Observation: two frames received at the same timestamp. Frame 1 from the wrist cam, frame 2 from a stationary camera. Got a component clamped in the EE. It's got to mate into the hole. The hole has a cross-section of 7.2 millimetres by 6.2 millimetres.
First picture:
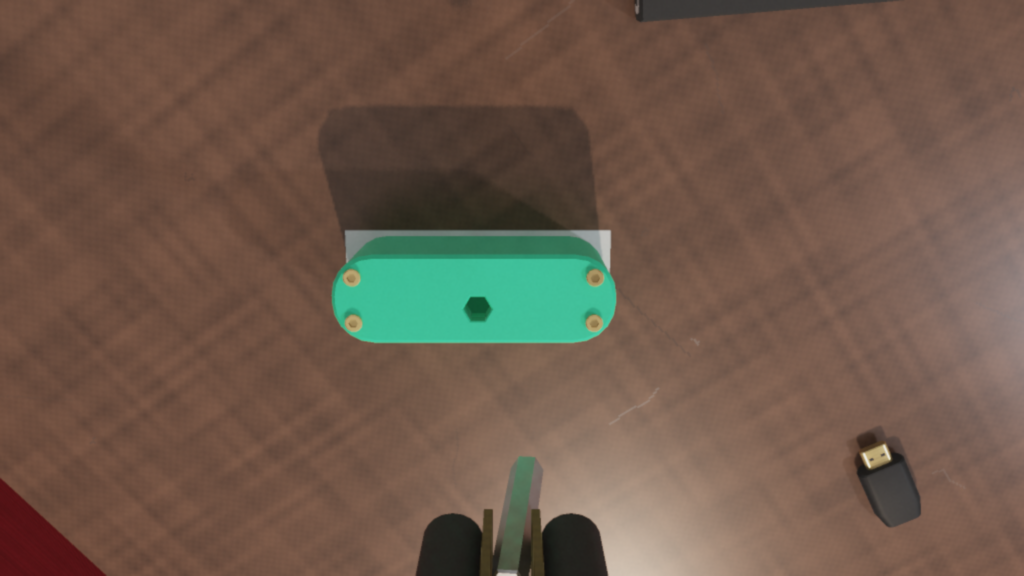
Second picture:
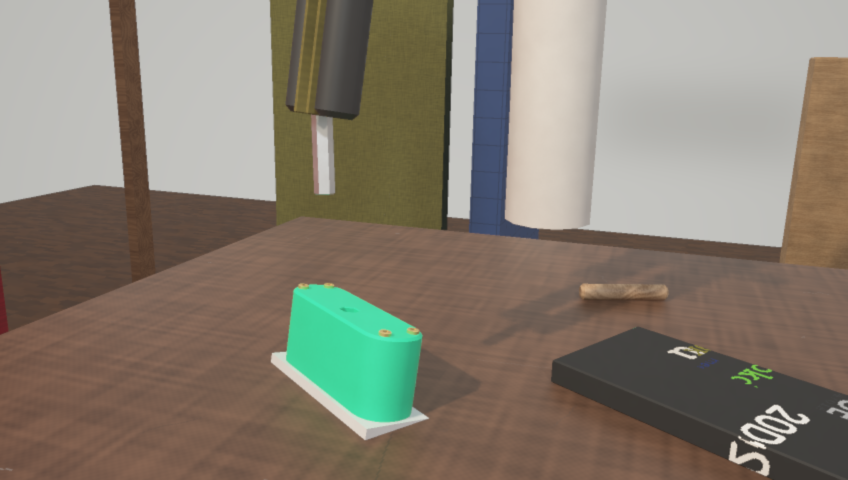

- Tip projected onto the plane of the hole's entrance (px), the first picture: [524, 394]
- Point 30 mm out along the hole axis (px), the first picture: [471, 343]
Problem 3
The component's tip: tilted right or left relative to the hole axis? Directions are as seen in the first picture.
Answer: Right
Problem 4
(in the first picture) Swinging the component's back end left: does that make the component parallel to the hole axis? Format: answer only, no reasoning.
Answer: No
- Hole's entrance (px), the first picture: [477, 309]
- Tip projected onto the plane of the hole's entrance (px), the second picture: [309, 322]
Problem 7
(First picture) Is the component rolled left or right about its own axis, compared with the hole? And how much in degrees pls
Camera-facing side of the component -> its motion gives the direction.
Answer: 0°
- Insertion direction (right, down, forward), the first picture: [0.00, -0.22, 0.97]
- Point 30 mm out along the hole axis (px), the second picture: [359, 230]
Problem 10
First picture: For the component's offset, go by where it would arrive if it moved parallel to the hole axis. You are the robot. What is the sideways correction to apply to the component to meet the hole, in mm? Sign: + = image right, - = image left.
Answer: -12.7 mm
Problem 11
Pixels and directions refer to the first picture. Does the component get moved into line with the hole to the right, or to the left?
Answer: left
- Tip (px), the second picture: [324, 194]
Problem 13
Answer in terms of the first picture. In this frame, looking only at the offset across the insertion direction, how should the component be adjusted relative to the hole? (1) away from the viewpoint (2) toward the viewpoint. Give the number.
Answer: 2
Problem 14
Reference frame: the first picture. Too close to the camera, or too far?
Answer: Too far.
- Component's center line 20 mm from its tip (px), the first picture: [517, 525]
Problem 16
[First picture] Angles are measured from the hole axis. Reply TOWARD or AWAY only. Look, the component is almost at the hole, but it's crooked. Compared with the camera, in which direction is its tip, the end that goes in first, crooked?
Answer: TOWARD
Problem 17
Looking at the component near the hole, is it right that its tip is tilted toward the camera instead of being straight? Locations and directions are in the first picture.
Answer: Yes
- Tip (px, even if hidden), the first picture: [527, 467]
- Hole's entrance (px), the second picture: [349, 309]
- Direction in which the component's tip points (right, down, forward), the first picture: [0.11, -0.34, 0.94]
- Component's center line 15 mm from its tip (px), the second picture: [323, 148]
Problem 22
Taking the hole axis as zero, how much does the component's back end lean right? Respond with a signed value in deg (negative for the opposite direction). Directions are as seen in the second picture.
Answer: -9
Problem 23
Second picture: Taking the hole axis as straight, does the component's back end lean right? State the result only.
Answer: No
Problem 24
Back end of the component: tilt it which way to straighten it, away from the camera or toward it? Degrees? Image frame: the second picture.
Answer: Toward the camera, 2°
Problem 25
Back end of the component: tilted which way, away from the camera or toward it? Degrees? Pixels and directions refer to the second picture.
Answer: Away from the camera, 2°
